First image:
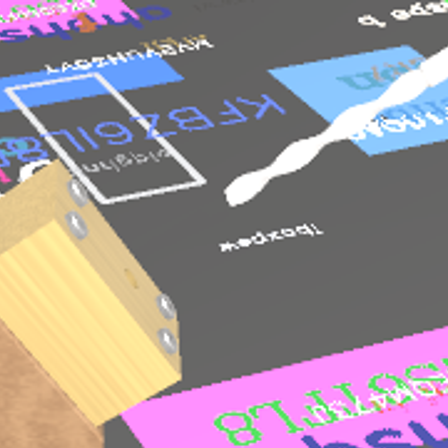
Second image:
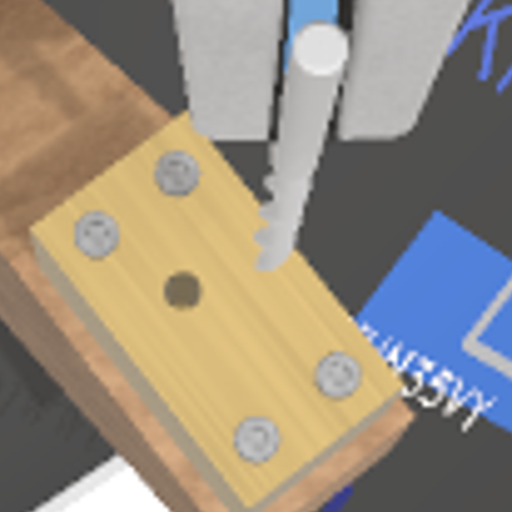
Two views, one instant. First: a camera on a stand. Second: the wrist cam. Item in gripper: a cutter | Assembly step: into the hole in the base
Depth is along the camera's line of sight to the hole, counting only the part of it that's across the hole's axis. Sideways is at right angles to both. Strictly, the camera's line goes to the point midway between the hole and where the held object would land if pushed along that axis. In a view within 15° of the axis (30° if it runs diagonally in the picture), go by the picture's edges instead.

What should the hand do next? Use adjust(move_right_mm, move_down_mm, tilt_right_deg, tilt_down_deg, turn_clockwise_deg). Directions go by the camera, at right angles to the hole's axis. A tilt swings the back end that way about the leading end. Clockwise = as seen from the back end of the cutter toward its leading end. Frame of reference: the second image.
adjust(-8.6, -1.6, 0, 0, 0)
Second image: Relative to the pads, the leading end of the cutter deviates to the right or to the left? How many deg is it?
0 degrees
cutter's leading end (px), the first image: [228, 197]
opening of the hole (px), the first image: [131, 278]
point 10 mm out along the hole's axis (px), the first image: [175, 251]
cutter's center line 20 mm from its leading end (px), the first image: [329, 135]
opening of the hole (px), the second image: [183, 291]
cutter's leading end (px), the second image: [270, 255]
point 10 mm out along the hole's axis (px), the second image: [184, 271]
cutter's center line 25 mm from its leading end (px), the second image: [285, 194]
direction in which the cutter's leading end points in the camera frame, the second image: [-0.03, 0.22, 0.97]
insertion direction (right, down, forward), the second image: [-0.03, 0.22, 0.97]
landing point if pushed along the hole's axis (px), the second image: [258, 305]
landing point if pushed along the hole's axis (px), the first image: [112, 270]
